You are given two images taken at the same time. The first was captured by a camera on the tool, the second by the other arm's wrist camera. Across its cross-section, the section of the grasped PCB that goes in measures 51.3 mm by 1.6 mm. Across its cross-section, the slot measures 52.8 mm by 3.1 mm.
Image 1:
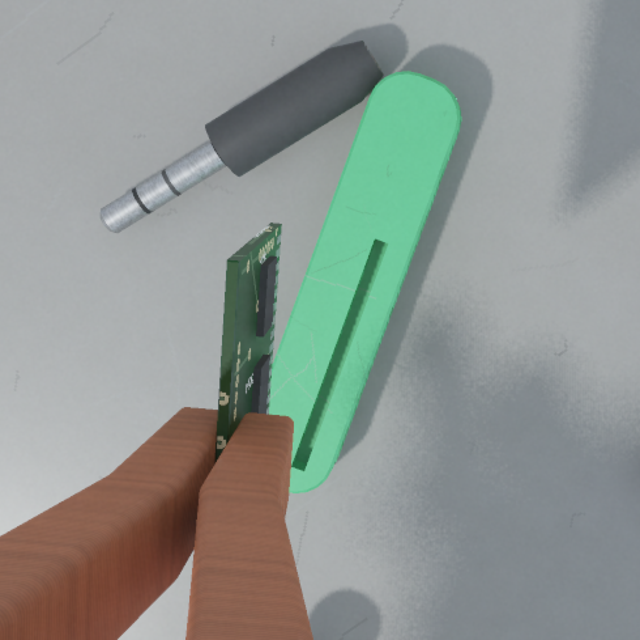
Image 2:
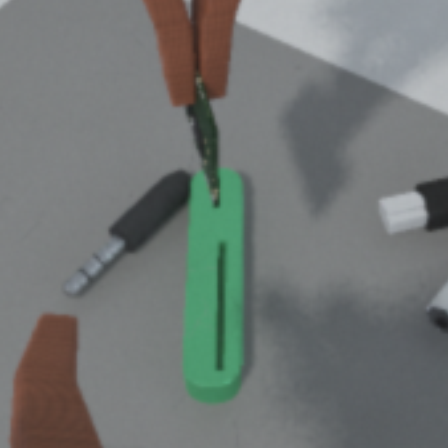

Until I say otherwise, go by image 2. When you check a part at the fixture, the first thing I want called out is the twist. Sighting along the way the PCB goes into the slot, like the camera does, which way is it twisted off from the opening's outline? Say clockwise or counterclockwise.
counterclockwise
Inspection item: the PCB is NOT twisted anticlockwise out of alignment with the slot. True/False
False
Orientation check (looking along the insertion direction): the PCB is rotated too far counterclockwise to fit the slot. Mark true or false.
True
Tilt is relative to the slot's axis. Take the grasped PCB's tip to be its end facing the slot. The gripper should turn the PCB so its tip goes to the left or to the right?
So the tip goes to the right.
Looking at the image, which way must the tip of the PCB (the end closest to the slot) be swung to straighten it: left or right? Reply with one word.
right
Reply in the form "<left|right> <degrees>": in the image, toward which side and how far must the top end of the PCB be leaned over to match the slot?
left 2
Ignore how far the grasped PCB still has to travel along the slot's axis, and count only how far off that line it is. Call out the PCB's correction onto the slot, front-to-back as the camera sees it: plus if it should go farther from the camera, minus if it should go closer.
-7 mm
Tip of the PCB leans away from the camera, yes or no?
Yes
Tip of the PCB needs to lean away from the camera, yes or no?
No
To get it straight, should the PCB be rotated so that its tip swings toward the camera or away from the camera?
Toward the camera
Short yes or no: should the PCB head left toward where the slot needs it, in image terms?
No
